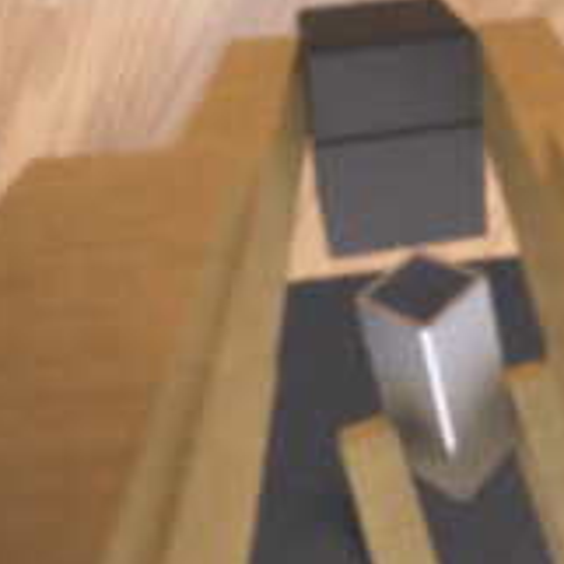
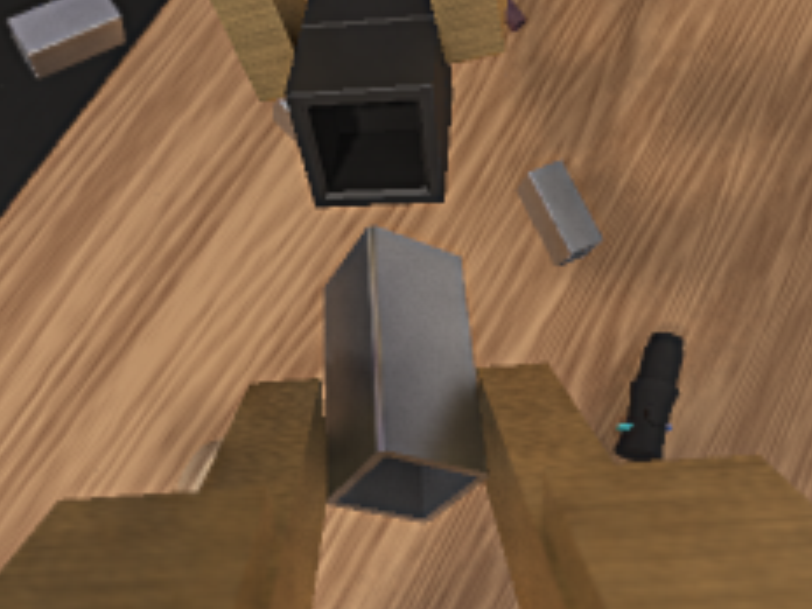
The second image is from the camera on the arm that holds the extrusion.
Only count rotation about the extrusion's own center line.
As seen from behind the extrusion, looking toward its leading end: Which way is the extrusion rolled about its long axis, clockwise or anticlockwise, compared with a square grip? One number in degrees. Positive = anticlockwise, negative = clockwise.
-31.7
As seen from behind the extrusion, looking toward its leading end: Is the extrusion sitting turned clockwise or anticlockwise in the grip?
clockwise
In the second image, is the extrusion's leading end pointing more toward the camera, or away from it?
away
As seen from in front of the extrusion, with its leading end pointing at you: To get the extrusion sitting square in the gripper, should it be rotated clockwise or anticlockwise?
clockwise
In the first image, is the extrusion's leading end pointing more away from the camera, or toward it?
toward
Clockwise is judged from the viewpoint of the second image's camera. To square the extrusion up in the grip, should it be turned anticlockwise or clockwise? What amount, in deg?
31.7° anticlockwise
